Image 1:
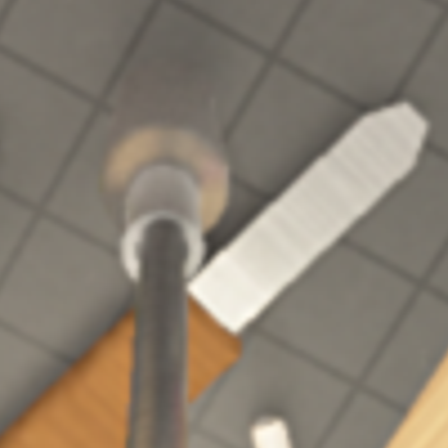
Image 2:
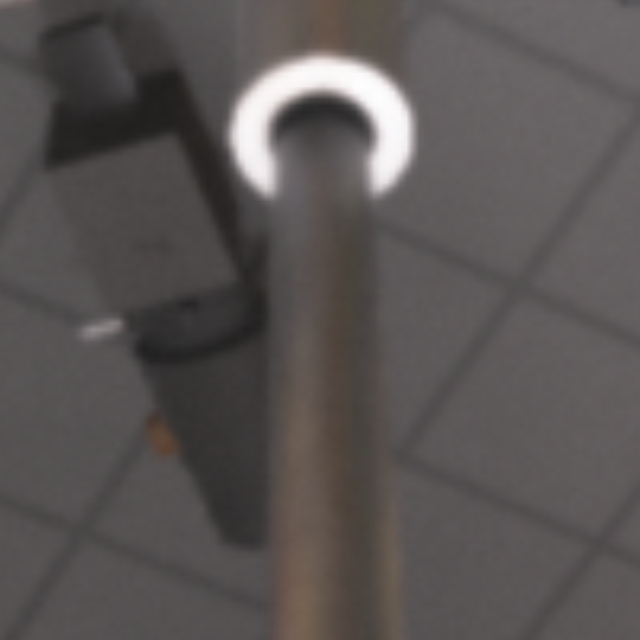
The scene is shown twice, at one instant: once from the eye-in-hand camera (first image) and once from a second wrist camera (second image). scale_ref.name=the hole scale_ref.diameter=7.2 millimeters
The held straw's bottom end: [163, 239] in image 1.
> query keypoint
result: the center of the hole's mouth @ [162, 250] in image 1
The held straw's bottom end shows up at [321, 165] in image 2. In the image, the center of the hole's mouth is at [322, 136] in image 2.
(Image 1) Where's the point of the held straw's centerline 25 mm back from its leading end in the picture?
[160, 323]
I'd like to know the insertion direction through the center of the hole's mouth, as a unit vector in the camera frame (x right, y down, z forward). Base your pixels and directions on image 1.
[0.02, -0.23, 0.97]
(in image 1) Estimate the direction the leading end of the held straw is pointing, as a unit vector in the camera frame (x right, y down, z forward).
[0.03, -0.39, 0.92]
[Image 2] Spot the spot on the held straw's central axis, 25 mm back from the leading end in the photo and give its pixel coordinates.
[327, 345]
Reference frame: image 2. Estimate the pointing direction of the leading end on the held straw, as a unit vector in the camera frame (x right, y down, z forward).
[-0.03, -0.39, 0.92]
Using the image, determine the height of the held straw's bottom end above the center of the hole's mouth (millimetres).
1
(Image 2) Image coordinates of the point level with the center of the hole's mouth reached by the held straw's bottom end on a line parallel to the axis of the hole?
[321, 160]
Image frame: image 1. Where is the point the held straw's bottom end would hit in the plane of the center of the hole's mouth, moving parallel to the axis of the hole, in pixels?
[163, 238]
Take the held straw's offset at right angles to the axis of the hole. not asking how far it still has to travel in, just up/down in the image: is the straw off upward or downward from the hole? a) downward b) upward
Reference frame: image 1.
b
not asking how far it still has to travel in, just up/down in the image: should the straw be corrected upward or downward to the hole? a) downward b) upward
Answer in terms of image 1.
a
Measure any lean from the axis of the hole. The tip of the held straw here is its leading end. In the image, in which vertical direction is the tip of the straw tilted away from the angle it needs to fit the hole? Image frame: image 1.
Up
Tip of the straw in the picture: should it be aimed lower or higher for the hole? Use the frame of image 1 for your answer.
lower
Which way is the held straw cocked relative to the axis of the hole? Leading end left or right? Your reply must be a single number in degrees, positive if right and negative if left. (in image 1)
0
